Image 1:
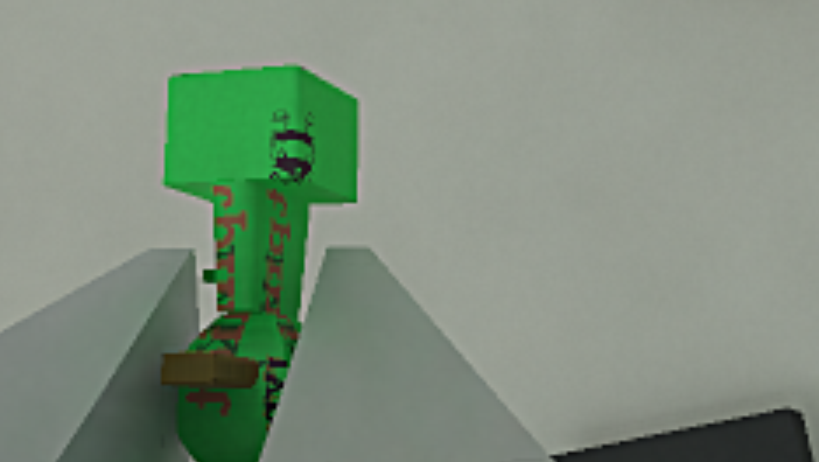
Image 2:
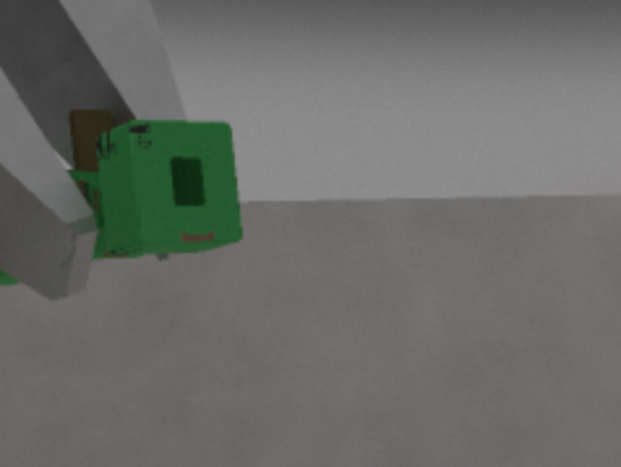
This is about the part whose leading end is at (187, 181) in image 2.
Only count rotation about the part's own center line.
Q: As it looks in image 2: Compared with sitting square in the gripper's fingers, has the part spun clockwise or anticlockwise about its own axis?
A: Clockwise

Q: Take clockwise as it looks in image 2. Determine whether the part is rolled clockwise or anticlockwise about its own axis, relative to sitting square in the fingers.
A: Clockwise

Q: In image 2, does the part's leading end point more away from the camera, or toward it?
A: Toward
